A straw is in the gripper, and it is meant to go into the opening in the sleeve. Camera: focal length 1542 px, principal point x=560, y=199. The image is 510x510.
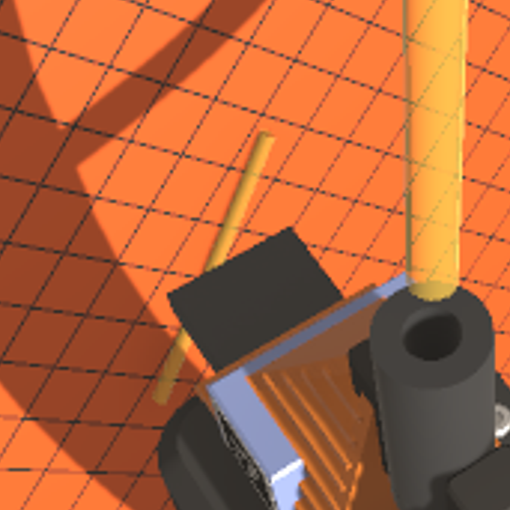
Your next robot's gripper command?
Swing the straw's back end 3° to the left and 4° nearer to the camera, pivoting on its tip. Move the straw 2.9 mm nearer to the camera. Then guide it straight in.
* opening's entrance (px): x=431, y=333
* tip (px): x=431, y=279
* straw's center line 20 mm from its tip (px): x=433, y=145
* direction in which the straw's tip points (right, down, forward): [-0.07, 0.63, 0.77]
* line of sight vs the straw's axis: 36°
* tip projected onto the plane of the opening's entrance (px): x=434, y=308
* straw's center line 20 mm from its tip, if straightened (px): x=422, y=159
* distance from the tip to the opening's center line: 2.9 mm
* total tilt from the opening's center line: 5°
